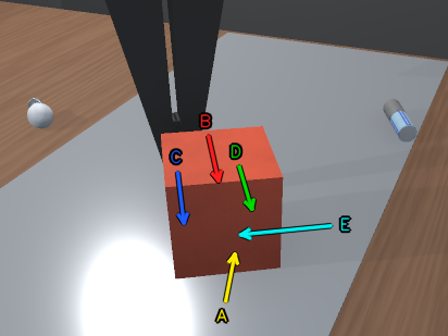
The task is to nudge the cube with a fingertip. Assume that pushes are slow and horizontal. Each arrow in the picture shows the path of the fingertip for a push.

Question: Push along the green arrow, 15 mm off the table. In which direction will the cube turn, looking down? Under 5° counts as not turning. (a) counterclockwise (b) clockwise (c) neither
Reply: b
